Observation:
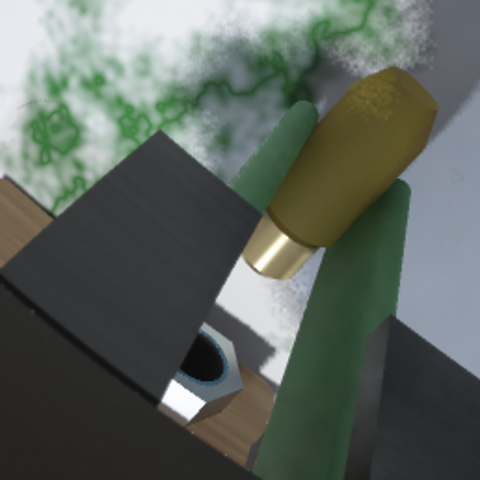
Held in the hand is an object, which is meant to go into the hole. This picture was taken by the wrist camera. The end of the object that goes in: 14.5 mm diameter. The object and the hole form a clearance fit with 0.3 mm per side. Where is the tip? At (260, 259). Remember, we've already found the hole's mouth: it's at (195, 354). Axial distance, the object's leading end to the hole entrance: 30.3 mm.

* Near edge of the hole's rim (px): (181, 371)
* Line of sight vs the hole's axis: 50°
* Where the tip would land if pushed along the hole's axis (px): (187, 347)
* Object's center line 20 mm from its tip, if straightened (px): (318, 190)
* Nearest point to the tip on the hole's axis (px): (269, 266)
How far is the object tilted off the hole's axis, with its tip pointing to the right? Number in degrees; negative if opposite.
-1
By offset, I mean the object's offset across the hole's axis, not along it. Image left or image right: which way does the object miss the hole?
Image left
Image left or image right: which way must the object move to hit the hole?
Image right
